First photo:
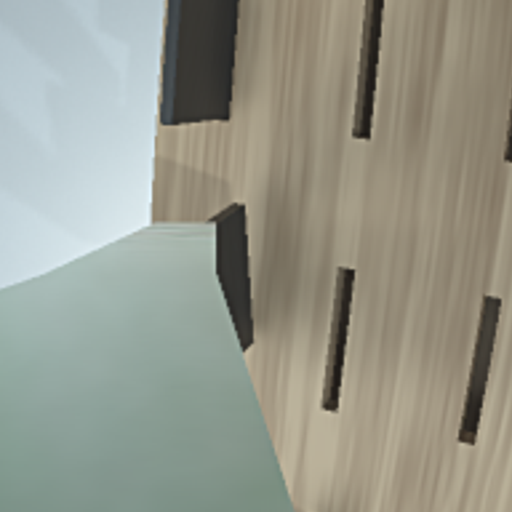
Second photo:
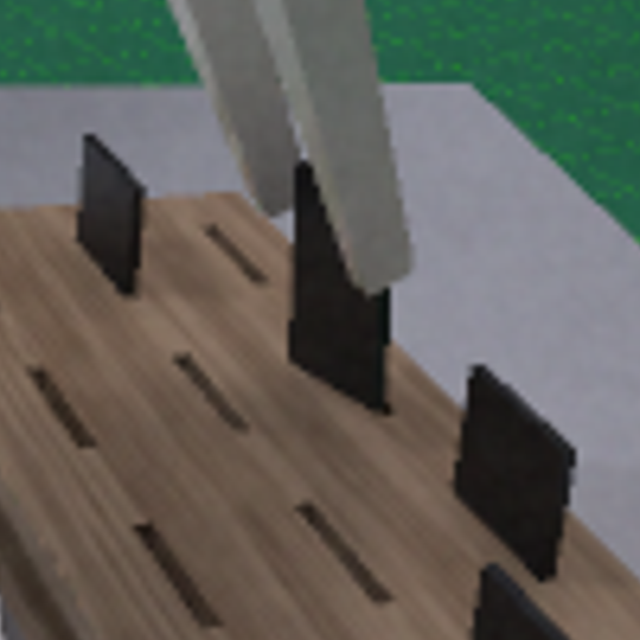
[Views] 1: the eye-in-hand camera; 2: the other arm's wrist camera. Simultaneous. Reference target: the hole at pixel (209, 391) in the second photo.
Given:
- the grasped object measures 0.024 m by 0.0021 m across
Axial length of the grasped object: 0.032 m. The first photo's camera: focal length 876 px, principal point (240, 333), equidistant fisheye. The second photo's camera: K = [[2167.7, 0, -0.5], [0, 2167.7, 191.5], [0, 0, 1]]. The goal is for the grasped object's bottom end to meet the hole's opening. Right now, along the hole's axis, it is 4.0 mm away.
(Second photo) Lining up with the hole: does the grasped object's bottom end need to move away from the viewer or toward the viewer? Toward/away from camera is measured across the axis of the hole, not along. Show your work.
The second photo: leading end at (335, 386), hole at (209, 391)
The first photo: leading end at (244, 274), hole at (337, 341)
Let g be the gap along the axis, d the offset away from the second photo's camera, and s the offset to the right in the second photo
s ≈ 18.3 mm
In the second photo it looks 2.8 mm out along the axis: 0.89 g + 0.46 d - 0.01 s = 2.8
In the first photo it looks 3.8 mm out along the axis: 0.41 g + 0.89 d + 0.17 s = 3.8
Solving: g = 3.9 mm, d = -1.0 mm
Answer: away

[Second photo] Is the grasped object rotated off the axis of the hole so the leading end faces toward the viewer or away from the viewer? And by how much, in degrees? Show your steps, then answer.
If it were straight, the grasped object would be seen about 63° from end-on
It's seen about 71° from end-on
Its back end leans 71 - 63 = 8° away from the viewer, so its leading end points toward the viewer
Answer: toward, 8 degrees

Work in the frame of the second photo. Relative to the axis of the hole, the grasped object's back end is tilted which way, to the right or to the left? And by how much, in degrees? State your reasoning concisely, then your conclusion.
Leading end at (335, 386)
20 mm back along its center line: (341, 256)
If it were straight, that would be at (350, 263)
The difference has a component of 9.8 px to the left
At about 6.97 px/mm, that's 9.8 / 6.97 = 1.4 mm
Its back end leans asin(1.4 / 20) = 4° that way, so its leading end points to the right
Answer: left, 4 degrees

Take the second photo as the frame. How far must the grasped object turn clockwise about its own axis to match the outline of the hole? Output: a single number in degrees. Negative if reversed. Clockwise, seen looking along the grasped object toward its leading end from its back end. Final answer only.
5

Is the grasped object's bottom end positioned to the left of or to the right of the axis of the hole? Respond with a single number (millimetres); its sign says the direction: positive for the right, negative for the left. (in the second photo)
18.3

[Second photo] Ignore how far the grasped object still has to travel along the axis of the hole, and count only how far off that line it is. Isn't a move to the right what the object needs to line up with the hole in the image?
No
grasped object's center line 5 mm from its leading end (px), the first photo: (231, 285)
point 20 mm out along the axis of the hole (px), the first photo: (294, 380)
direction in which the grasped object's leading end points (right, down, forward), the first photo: [0.41, -0.41, 0.81]
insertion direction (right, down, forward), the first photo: [0.40, -0.27, 0.87]
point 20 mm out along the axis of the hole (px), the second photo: (222, 270)
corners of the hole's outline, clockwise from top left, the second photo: (170, 355), (187, 353), (252, 429), (233, 432)
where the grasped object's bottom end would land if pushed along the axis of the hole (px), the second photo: (331, 410)
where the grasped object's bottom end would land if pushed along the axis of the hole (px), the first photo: (254, 268)
